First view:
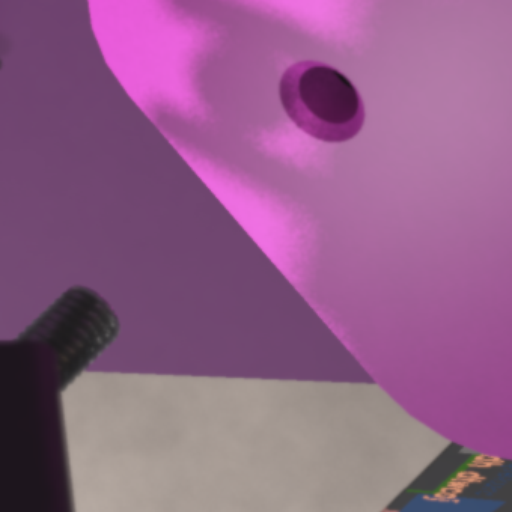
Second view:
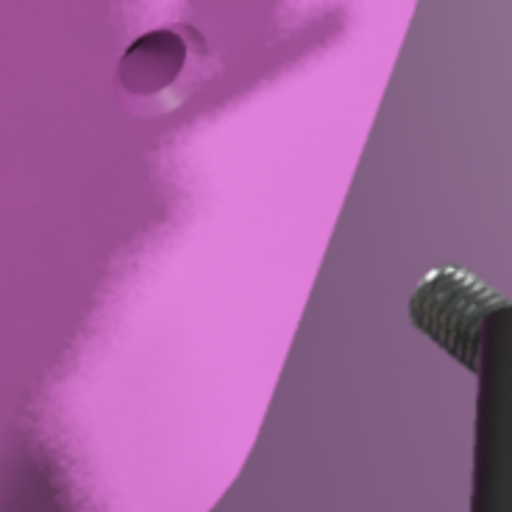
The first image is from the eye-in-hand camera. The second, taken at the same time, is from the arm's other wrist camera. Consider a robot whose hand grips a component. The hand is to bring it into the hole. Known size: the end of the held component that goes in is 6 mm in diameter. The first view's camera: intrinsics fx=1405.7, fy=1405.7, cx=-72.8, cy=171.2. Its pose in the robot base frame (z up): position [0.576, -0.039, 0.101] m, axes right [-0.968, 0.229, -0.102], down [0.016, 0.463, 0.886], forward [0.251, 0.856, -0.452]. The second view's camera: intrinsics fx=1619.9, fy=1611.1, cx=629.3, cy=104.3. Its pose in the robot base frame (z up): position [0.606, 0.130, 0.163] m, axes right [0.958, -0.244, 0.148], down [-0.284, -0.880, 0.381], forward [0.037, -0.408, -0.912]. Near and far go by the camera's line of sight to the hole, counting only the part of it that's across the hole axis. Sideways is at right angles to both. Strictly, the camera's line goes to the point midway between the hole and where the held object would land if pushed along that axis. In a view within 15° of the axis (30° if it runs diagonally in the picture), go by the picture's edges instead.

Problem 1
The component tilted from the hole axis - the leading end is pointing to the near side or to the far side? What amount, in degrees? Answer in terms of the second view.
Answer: 2° to the far side
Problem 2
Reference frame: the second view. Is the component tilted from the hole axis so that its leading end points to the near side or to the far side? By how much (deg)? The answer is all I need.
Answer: 2° to the far side
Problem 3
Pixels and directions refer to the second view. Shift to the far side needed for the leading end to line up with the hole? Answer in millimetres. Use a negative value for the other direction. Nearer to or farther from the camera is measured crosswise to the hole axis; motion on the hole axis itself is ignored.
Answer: -0.4
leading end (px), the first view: (93, 311)
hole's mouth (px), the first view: (321, 101)
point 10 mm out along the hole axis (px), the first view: (268, 153)
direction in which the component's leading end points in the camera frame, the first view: [0.67, -0.55, 0.50]
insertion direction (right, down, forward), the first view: [0.66, -0.52, 0.54]
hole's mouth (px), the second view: (161, 70)
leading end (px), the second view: (437, 294)
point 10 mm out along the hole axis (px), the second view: (226, 126)
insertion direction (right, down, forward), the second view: [-0.69, -0.48, 0.54]
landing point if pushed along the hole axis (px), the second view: (170, 65)
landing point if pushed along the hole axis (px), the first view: (313, 98)
